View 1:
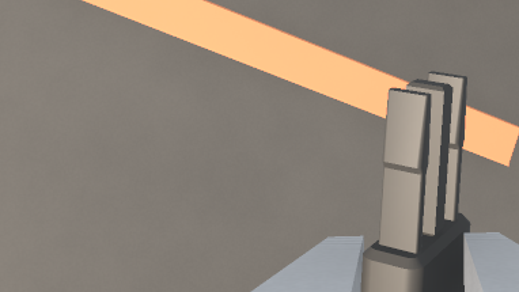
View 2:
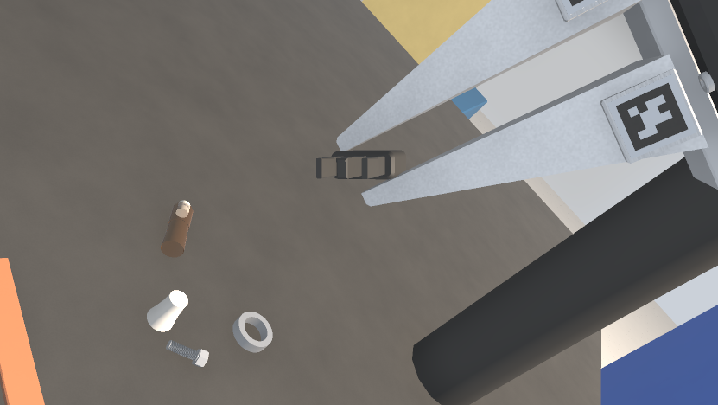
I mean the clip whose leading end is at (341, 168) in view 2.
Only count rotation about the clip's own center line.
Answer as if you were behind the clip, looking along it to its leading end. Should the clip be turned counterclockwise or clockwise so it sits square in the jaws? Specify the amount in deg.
Clockwise, 25°

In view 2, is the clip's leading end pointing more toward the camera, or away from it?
Toward
